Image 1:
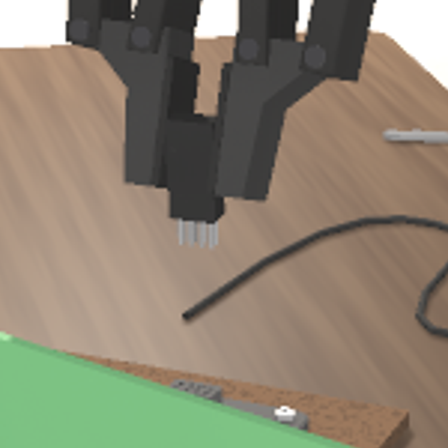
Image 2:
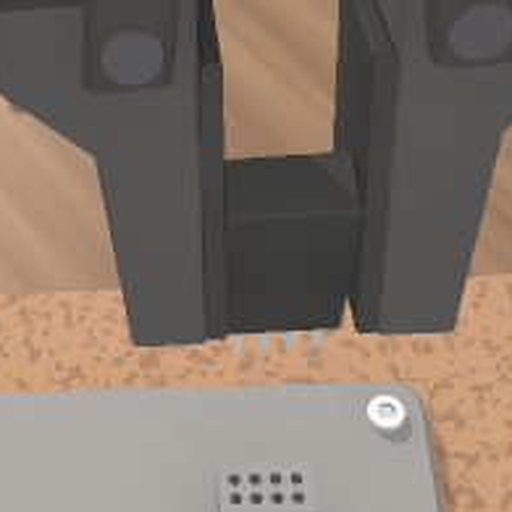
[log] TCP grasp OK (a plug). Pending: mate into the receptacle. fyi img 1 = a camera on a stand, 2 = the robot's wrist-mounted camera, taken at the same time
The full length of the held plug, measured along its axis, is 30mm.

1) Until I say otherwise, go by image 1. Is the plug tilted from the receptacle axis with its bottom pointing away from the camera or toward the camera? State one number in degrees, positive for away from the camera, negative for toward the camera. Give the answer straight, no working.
4
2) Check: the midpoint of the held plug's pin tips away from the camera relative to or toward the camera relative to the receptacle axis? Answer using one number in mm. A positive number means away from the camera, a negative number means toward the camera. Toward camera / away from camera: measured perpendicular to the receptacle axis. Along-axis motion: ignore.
3
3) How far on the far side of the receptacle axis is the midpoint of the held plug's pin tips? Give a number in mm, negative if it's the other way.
3
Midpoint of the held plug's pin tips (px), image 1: (198, 244)
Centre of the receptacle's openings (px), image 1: (194, 387)
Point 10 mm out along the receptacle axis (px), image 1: (193, 348)
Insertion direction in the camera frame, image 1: [-0.01, 0.87, 0.49]
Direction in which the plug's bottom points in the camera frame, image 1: [0.03, 0.84, 0.54]
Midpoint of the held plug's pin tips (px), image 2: (276, 333)
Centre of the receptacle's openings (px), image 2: (266, 488)
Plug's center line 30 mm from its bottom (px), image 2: (290, 185)
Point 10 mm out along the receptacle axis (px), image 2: (270, 456)
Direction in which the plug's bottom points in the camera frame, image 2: [0.15, 0.48, 0.87]
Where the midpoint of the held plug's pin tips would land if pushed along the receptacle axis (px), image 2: (262, 463)
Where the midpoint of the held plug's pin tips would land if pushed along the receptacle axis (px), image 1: (198, 382)
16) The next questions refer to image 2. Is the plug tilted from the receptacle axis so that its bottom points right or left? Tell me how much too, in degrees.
0 deg
